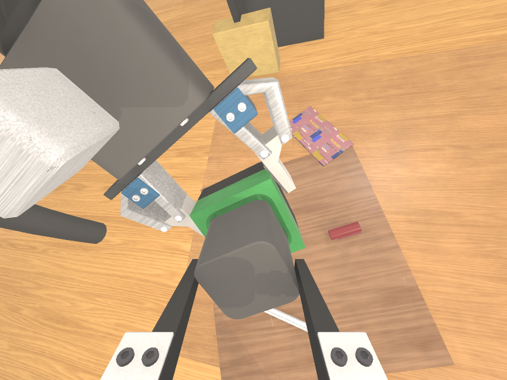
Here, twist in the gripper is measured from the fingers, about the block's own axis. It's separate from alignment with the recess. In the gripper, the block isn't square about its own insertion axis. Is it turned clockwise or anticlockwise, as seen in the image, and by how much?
anticlockwise, 27°
